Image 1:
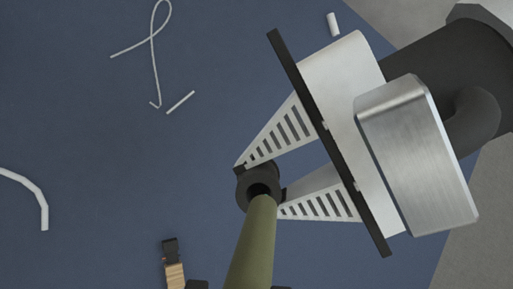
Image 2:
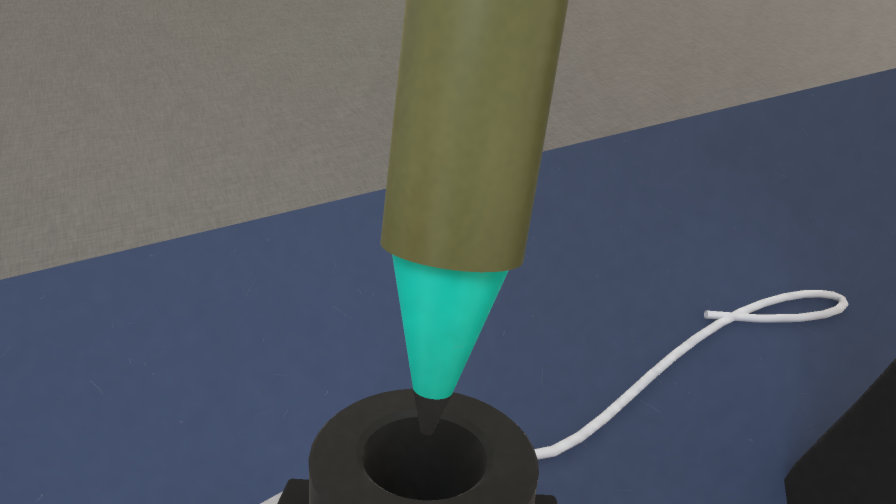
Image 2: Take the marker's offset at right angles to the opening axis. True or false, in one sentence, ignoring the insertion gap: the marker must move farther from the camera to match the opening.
True, it must move farther from the camera.
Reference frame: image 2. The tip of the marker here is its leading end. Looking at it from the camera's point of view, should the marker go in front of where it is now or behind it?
behind
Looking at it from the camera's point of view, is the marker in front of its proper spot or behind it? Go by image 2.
front
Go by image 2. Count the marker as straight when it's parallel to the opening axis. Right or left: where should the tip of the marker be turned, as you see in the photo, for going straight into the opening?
right
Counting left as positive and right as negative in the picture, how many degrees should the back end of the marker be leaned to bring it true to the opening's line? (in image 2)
3.3°
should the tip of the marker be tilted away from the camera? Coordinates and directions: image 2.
yes
